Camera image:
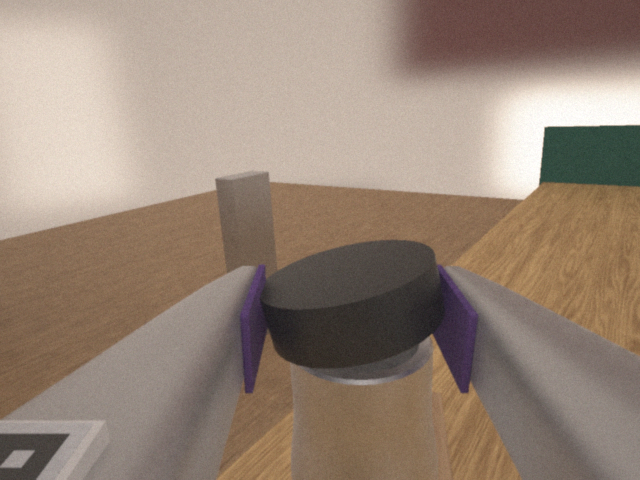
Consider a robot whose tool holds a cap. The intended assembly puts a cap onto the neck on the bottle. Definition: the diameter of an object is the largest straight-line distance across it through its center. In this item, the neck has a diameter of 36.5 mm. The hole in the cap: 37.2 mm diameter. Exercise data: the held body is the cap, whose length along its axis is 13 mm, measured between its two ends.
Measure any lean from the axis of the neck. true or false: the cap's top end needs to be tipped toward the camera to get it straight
true

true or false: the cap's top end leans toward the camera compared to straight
false

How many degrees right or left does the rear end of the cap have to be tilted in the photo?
10.8° right.

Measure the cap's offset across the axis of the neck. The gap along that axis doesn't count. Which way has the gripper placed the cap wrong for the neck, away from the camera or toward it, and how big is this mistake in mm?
Toward the camera, 6.6 mm.

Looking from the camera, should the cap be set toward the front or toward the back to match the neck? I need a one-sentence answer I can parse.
It should be set toward the back.
